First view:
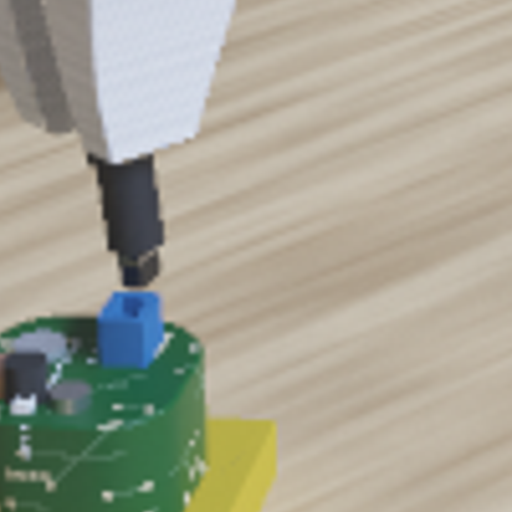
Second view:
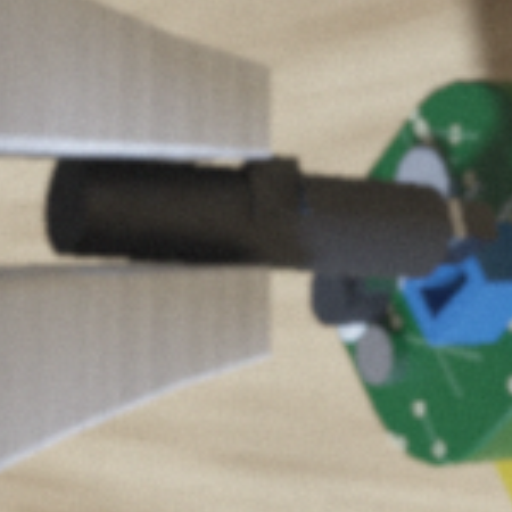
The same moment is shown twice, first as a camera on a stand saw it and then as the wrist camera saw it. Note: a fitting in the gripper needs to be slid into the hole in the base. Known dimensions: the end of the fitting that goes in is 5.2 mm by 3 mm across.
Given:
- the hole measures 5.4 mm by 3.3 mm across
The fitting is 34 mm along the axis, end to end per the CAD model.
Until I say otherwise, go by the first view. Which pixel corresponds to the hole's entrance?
(129, 306)
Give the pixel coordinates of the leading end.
(142, 281)
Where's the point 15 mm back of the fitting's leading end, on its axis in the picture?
(125, 171)
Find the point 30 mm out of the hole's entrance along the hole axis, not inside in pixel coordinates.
(117, 80)
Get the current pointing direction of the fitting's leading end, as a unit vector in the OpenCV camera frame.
[0.12, 0.95, 0.28]
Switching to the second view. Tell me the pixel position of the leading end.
(478, 235)
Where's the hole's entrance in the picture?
(441, 283)
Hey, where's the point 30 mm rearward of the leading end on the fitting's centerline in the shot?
(122, 208)
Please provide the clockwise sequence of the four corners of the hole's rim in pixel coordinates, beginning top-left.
(451, 246), (468, 279), (432, 320), (416, 287)
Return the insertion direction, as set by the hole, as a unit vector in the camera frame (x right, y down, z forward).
[0.87, 0.00, 0.49]
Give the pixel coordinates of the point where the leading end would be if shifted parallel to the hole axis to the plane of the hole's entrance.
(483, 235)
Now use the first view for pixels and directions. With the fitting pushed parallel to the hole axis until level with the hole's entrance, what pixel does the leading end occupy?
(142, 285)
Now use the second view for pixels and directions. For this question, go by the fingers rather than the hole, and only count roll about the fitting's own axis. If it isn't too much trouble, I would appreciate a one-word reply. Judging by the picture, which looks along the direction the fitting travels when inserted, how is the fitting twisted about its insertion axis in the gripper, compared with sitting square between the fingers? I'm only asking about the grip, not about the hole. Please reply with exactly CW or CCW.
CCW
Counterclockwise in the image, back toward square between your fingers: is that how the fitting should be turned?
No
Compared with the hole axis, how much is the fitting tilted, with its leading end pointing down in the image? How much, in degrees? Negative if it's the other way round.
4.0
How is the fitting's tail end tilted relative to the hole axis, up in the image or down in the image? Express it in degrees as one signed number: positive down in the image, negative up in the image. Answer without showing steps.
-4.0
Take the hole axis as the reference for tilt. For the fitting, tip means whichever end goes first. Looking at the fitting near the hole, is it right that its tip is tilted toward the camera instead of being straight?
Yes
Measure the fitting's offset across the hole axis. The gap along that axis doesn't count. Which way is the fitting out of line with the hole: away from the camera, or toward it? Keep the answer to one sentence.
It is out of line toward the camera.
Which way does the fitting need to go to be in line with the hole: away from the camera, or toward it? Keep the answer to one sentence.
It needs to go away from the camera.
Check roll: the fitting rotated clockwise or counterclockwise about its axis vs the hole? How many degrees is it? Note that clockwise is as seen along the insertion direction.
clockwise, 14.4°
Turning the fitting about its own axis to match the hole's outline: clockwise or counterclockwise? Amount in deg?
counterclockwise, 14.4°
